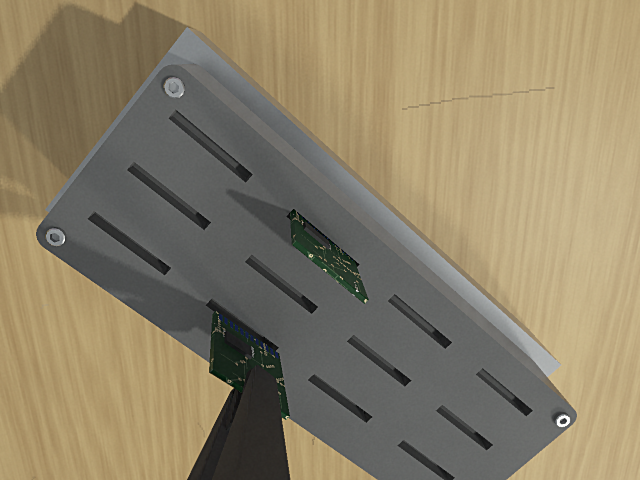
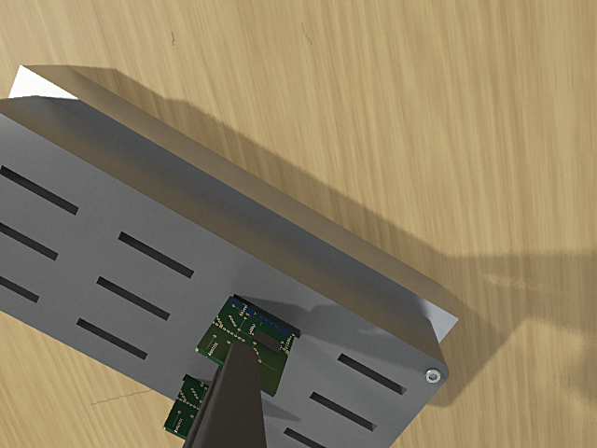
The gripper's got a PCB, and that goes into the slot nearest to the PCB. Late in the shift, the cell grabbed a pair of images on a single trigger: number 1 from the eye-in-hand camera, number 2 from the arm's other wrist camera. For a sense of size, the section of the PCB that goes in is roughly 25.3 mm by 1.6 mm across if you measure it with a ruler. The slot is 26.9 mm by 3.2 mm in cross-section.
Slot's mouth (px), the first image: [242, 326]
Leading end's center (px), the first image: [246, 334]
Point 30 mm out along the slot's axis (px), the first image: [234, 383]
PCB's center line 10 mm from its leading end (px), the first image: [247, 351]
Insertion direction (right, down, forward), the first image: [-0.07, -0.33, 0.94]
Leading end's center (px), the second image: [261, 316]
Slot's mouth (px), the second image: [267, 316]
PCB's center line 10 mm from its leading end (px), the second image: [254, 332]
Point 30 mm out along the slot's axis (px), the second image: [253, 369]
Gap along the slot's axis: 2.2 mm
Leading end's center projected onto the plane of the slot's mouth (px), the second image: [262, 313]
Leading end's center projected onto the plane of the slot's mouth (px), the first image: [247, 330]
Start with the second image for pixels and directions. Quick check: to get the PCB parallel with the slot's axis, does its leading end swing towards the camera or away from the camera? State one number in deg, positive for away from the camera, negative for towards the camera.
2
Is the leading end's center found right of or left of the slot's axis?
Left
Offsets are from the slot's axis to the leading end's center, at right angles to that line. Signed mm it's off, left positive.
1.7 mm
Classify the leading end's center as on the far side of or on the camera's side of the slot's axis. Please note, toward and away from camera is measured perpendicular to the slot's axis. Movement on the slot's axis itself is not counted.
Camera's side
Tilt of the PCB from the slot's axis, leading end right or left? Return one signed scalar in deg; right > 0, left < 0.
5
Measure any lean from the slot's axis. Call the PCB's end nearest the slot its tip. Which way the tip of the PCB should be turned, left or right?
It should be turned to the left.
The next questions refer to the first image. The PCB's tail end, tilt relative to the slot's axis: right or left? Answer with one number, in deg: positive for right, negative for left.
6
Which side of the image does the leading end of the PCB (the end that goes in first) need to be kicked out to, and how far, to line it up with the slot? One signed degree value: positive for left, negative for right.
-6°
